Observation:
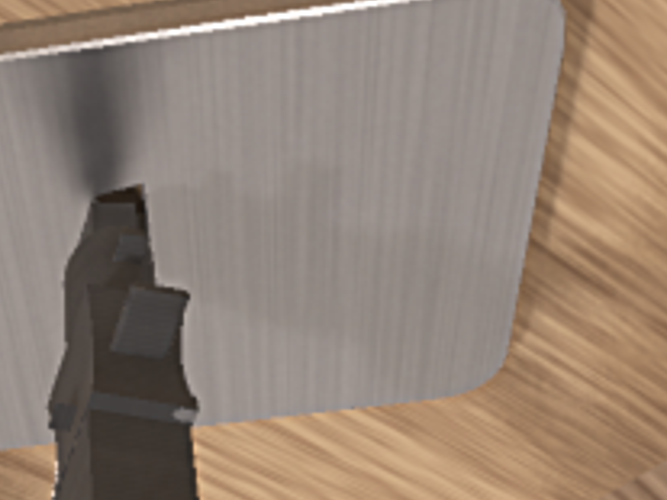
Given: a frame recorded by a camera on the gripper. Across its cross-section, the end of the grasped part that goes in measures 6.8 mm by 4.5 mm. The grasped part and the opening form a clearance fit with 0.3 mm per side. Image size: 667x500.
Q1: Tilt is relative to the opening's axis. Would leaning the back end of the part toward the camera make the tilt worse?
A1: Yes
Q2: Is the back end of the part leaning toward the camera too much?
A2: Yes
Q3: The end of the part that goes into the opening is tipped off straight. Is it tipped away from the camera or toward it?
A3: away
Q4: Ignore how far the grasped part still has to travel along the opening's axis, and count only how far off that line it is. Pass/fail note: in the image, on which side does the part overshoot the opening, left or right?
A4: Left
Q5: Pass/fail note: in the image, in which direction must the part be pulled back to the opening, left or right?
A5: Right
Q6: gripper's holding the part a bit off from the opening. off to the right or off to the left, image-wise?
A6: to the left
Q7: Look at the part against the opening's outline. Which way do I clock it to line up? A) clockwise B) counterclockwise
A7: B
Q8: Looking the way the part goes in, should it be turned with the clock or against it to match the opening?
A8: Against it
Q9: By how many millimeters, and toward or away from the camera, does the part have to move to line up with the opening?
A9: 1.8 mm away from the camera.
